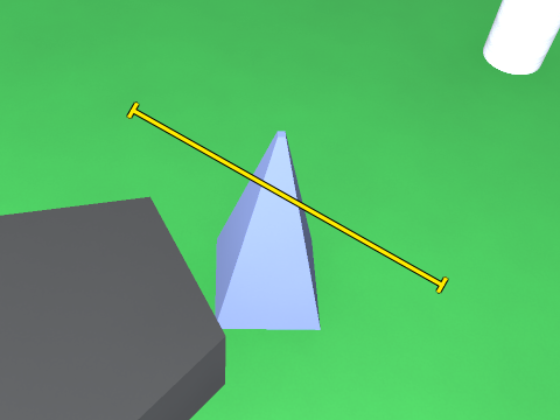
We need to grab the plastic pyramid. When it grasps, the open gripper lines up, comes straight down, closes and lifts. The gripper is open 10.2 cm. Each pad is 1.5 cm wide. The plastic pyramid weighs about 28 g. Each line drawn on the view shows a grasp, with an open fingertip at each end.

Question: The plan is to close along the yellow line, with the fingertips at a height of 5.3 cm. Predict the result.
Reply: It's held firmly, and lifts cleanly.
